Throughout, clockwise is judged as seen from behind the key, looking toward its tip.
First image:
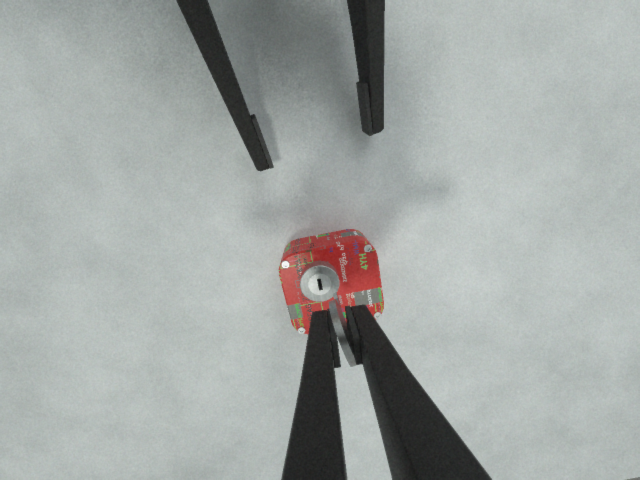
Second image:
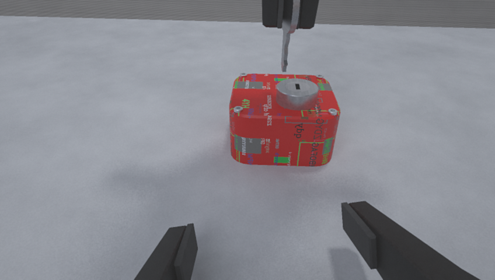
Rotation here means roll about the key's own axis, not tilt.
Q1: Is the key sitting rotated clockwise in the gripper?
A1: No
